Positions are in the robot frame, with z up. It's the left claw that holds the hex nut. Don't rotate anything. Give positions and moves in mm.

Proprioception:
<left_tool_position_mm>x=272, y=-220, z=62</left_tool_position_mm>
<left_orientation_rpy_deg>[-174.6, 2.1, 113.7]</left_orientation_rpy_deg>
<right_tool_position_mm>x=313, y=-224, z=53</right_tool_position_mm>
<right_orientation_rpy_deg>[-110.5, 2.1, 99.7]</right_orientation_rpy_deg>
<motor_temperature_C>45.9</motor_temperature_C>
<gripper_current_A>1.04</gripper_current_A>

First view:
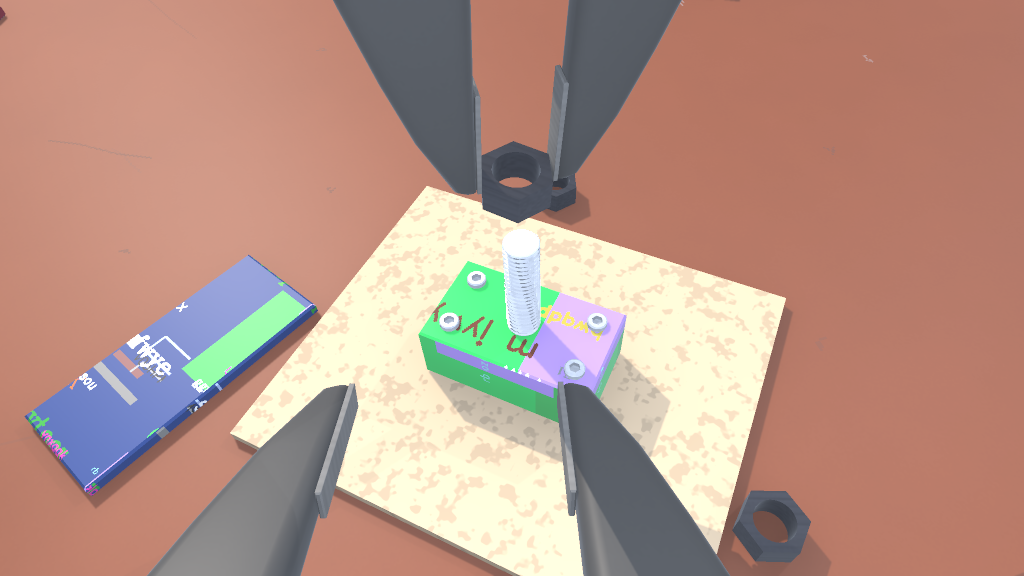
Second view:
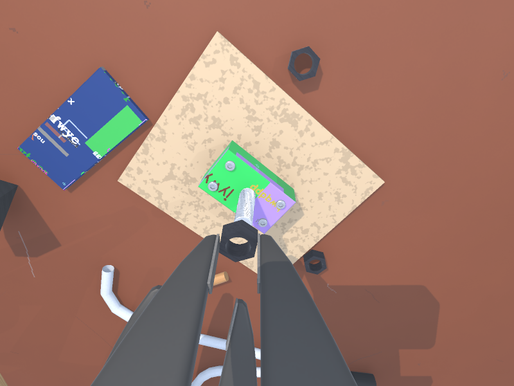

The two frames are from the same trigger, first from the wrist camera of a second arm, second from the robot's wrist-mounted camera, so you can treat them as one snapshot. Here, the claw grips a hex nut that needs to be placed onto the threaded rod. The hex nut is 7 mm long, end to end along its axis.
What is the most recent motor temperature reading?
45.9 C
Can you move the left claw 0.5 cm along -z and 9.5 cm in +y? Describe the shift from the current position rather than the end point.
x=0, y=95, z=-5
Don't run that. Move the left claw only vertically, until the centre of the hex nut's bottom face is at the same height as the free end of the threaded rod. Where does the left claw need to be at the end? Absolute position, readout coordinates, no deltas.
x=272, y=-220, z=51
